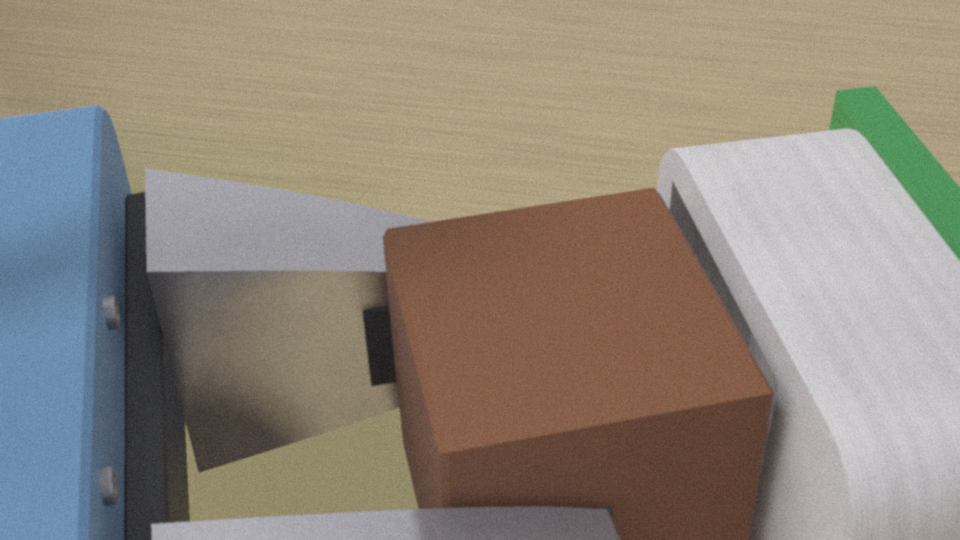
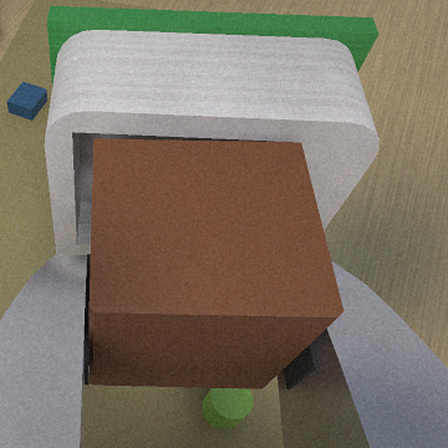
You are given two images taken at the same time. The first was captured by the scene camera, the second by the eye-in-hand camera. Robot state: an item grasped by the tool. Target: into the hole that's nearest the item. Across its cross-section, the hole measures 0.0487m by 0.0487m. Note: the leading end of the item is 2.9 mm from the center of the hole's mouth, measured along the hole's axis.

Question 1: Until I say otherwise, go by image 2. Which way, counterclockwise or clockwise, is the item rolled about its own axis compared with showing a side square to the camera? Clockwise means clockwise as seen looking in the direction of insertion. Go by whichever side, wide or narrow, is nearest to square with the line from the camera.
clockwise

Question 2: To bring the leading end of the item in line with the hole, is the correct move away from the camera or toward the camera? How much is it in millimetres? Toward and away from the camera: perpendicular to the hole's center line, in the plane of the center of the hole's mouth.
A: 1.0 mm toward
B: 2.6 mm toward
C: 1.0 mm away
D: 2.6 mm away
D

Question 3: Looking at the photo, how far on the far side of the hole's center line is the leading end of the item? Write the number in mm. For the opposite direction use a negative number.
-2.6

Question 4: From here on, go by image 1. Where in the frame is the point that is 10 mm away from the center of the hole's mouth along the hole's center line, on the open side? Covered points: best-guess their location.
(644, 395)

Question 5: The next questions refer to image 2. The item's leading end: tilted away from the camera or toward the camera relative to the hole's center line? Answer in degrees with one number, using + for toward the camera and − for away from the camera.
+1.1

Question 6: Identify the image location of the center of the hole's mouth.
(160, 201)

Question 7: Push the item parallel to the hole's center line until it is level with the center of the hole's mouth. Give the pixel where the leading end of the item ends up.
(179, 194)

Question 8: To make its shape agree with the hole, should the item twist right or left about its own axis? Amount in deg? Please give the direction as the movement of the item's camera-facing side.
0.0°

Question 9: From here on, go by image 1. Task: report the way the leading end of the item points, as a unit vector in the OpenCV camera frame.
[0.98, -0.16, 0.15]

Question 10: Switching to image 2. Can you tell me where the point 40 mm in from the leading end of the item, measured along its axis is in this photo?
(191, 337)

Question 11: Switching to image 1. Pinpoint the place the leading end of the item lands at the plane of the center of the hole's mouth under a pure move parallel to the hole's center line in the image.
(716, 393)

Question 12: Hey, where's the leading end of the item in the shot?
(698, 396)

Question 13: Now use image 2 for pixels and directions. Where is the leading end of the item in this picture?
(180, 202)

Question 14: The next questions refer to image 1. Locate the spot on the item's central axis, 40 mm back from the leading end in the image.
(449, 441)

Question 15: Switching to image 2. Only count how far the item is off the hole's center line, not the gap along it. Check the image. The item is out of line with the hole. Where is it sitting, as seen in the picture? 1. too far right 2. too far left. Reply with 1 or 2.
1

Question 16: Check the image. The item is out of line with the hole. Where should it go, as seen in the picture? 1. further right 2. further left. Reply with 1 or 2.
2

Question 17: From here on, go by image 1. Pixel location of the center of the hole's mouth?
(704, 387)

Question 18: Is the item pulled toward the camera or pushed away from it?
pulled

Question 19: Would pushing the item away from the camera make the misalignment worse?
No
